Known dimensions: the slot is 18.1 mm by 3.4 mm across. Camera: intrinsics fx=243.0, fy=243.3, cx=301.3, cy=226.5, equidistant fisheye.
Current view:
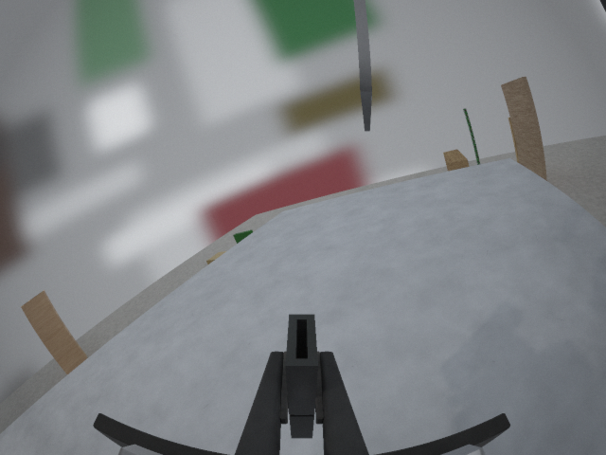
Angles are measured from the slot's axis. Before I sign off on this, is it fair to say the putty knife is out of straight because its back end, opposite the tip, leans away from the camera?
No
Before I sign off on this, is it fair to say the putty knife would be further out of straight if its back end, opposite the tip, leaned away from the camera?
No
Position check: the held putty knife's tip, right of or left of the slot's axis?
right
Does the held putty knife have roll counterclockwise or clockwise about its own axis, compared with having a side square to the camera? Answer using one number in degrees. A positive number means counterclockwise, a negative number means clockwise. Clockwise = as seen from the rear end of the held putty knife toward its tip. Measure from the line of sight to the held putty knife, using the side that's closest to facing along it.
-1
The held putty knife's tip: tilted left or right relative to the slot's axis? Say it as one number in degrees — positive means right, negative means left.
2
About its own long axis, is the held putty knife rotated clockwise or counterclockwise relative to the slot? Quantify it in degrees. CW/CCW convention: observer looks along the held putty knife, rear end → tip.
clockwise, 16°
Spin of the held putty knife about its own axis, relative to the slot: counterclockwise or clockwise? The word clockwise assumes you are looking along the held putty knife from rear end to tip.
clockwise
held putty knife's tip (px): [367, 131]
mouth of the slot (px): [301, 337]
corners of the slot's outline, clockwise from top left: [296, 319], [306, 319], [307, 358], [295, 358]
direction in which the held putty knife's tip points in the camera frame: [0.04, 0.93, 0.38]
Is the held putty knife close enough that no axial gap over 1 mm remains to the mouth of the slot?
no
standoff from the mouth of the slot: 59.1 mm
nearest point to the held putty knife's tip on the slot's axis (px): [301, 129]
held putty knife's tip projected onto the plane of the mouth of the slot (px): [350, 338]
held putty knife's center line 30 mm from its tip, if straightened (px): [363, 18]
